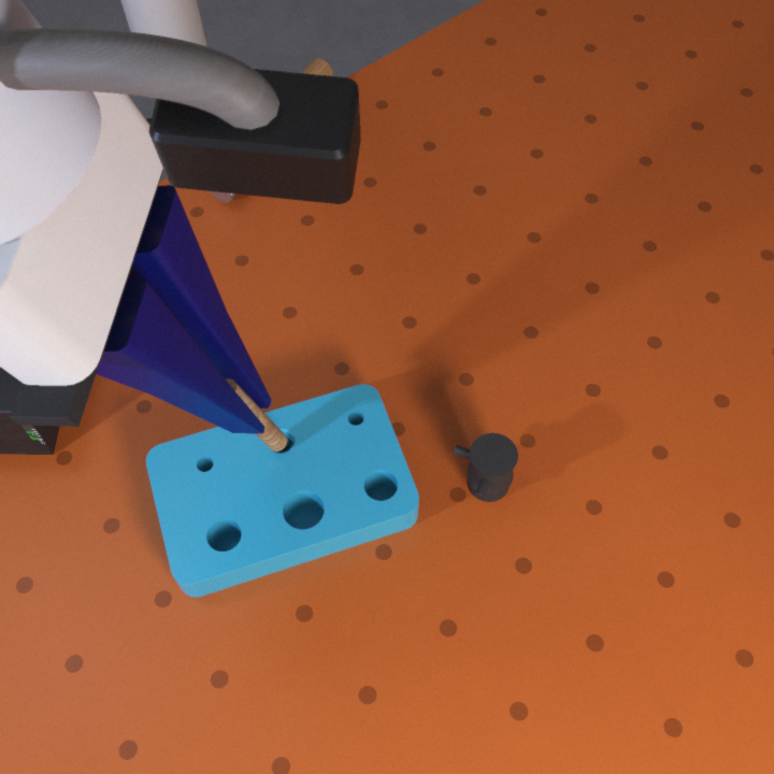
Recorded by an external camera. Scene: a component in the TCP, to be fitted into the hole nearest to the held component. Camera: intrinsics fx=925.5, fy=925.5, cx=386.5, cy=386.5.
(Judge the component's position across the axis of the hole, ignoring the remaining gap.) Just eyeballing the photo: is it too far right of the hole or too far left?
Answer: It's too far left.
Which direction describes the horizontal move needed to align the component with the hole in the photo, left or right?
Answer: Right
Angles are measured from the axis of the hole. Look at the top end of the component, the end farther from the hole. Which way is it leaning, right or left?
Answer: Left
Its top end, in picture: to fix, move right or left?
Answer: right
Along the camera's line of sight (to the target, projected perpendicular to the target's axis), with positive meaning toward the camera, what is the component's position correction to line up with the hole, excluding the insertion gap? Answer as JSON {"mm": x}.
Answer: {"mm": -2}
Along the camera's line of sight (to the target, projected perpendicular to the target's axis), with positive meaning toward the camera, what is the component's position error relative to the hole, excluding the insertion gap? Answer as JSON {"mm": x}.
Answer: {"mm": 2}
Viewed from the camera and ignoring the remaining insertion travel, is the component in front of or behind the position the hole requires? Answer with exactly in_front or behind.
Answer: in_front
